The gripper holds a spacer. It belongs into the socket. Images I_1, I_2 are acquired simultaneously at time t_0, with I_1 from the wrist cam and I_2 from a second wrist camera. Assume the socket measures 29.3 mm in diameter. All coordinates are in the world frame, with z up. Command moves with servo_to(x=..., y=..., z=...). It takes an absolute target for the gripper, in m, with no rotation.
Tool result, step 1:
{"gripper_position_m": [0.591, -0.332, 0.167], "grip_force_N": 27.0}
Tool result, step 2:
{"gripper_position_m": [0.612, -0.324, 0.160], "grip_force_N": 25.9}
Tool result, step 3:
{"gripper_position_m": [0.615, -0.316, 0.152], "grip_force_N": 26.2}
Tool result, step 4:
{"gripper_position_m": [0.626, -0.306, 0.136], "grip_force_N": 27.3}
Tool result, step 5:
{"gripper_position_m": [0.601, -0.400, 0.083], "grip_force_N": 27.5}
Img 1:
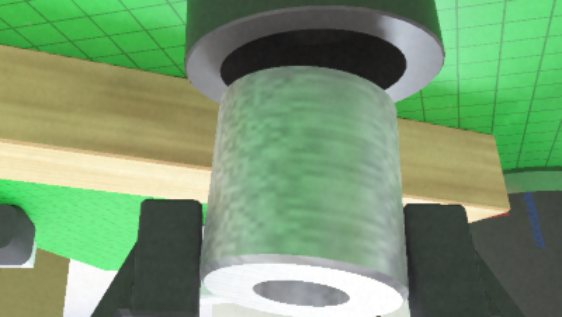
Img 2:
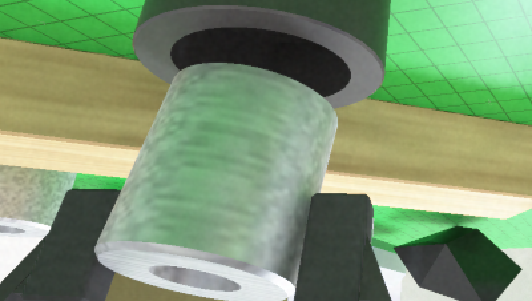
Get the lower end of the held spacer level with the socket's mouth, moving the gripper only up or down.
servo_to(x=0.601, y=-0.400, z=0.077)
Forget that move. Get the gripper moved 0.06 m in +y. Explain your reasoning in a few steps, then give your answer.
Now at [0.601, -0.400, 0.083]
Move by [0.000, 0.060, 0.000]
x: 0.601 + 0.000 = 0.601
y: -0.400 + 0.060 = -0.340
z: 0.083 + 0.000 = 0.083
=> servo_to(x=0.601, y=-0.340, z=0.083)
